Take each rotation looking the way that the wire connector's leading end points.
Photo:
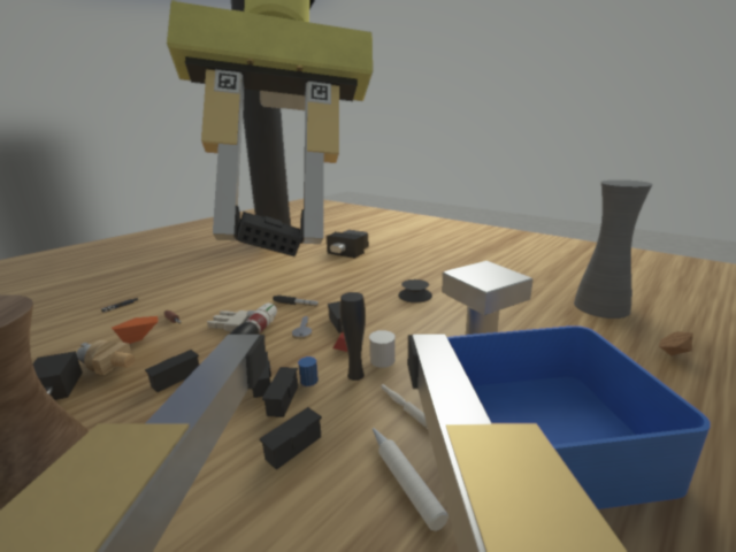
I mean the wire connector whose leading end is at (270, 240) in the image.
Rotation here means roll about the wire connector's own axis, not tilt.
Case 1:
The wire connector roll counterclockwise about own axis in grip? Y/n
yes
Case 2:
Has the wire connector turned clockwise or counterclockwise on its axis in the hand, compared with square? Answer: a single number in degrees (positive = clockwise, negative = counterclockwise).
-16.7
